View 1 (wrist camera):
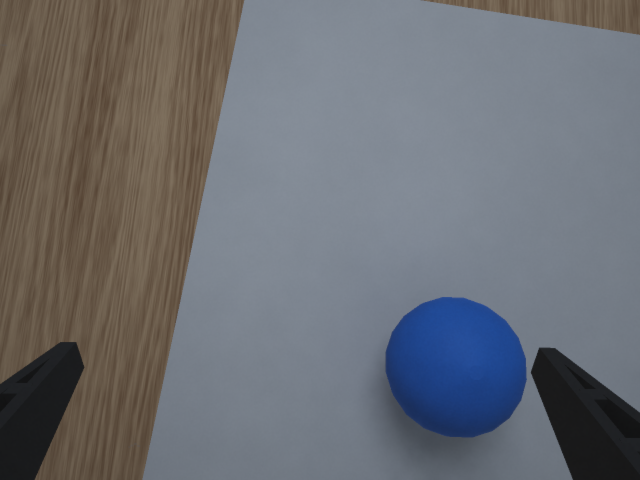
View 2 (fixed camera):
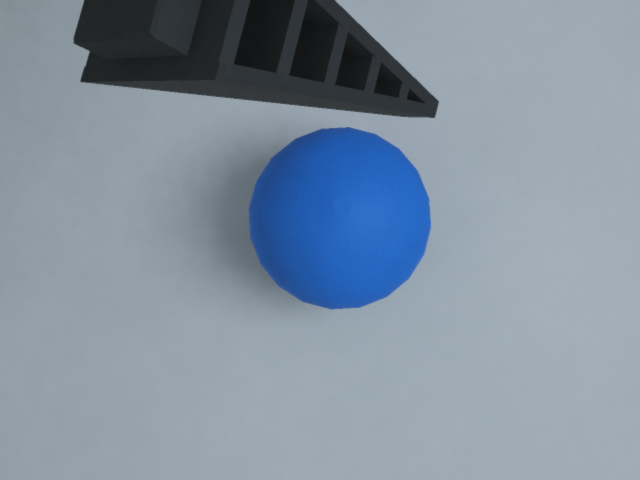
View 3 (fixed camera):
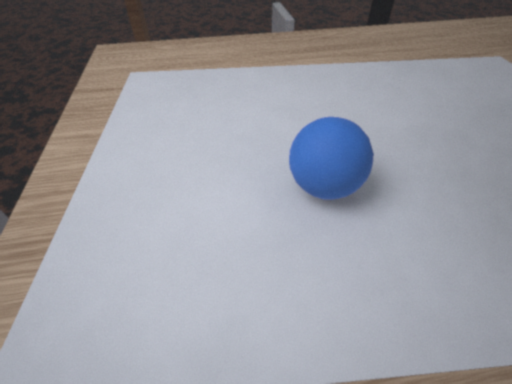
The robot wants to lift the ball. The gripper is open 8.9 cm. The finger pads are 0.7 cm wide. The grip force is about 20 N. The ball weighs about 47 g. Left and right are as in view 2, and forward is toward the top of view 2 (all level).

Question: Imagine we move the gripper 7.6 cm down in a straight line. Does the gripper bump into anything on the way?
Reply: Yes
